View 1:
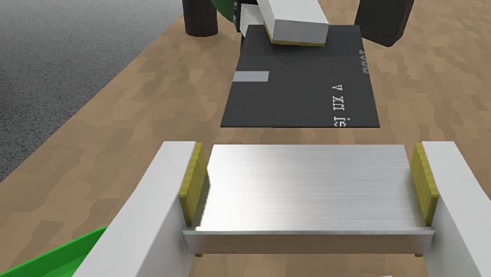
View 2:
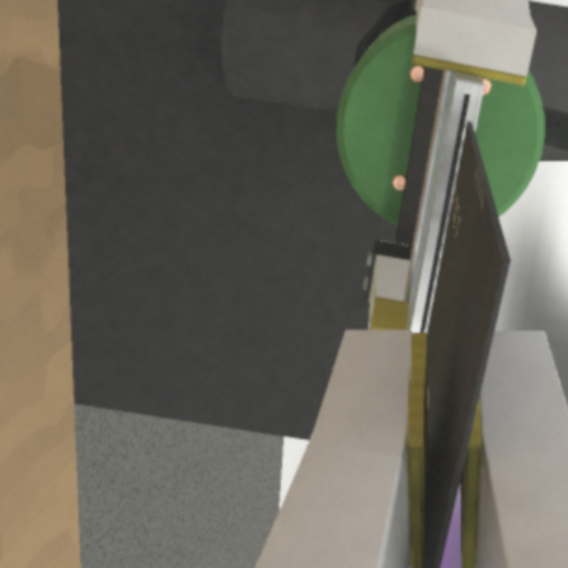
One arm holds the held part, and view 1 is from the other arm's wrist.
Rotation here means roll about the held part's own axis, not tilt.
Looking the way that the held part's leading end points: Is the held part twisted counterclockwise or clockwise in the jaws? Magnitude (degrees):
clockwise, 10°
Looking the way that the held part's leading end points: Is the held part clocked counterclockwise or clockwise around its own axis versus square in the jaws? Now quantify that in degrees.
clockwise, 10°
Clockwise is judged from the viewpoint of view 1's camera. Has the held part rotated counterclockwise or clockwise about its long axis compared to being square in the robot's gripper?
counterclockwise
